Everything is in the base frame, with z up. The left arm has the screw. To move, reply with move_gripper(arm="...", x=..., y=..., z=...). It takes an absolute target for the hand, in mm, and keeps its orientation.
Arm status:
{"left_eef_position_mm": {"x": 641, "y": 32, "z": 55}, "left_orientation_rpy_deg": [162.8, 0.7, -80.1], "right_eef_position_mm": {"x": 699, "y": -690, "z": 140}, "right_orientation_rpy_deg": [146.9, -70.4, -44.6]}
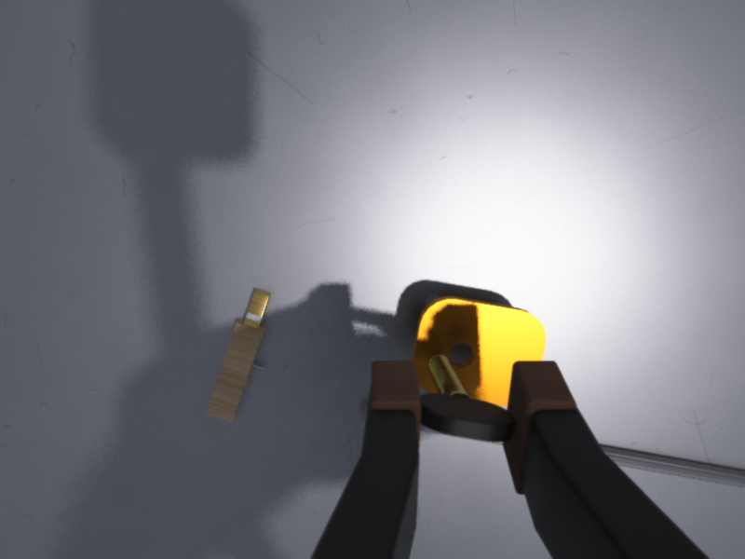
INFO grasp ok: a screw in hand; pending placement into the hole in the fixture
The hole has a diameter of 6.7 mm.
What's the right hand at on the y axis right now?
-690
